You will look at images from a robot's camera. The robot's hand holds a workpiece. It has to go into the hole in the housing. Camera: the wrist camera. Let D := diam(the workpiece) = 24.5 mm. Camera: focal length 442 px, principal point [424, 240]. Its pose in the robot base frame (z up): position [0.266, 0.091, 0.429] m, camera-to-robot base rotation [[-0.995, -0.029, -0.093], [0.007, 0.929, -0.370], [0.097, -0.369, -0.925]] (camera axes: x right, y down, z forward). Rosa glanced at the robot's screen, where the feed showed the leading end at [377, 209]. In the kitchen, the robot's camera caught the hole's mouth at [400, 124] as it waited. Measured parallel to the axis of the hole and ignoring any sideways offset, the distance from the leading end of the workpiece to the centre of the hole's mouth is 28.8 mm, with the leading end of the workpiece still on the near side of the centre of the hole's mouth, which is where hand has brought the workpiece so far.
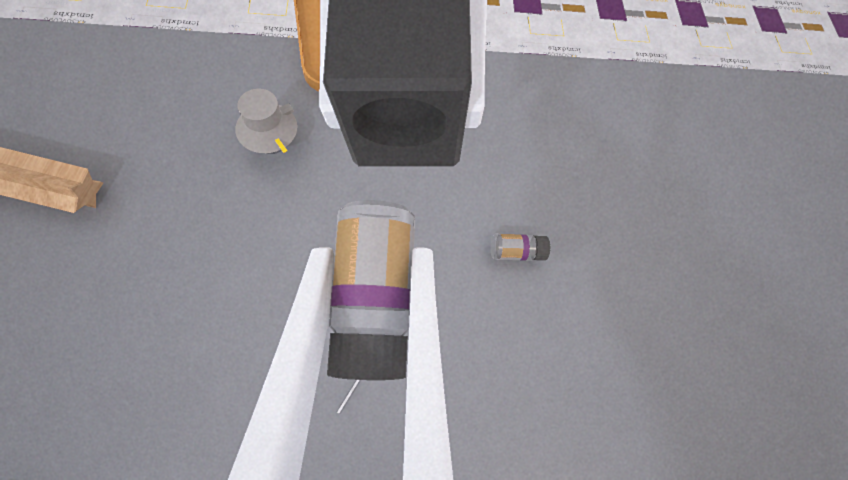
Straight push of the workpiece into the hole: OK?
Not yet. Swing the workpiece's tail end 3.5° nearer to the camera, pivoting on its leading end. Move the workpiece 6.7 mm to the right and 3.0 mm nearer to the camera. Then guide it straight in.

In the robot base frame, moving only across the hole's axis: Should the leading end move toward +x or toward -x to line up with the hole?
-x

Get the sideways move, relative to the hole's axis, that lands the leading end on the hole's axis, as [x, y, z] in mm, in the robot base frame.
[-6.6, 0.4, 3.0]

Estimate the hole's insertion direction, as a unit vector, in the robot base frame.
[0.00, -0.99, 0.12]

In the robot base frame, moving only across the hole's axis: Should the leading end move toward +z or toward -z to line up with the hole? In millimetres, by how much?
3.0 mm +z

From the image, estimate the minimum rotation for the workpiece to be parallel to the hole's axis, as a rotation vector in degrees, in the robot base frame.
[3, 0, 2]

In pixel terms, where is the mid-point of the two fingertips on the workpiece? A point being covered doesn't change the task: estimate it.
[374, 260]

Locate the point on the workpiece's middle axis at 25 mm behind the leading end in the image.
[372, 287]

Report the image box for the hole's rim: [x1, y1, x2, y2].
[352, 98, 447, 146]

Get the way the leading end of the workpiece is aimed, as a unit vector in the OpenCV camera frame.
[0.04, -0.98, 0.20]

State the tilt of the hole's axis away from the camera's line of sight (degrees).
60.6

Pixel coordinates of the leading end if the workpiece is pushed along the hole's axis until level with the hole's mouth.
[379, 128]

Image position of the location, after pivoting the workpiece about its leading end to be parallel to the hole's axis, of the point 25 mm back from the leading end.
[374, 287]

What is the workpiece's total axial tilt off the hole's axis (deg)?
3.9
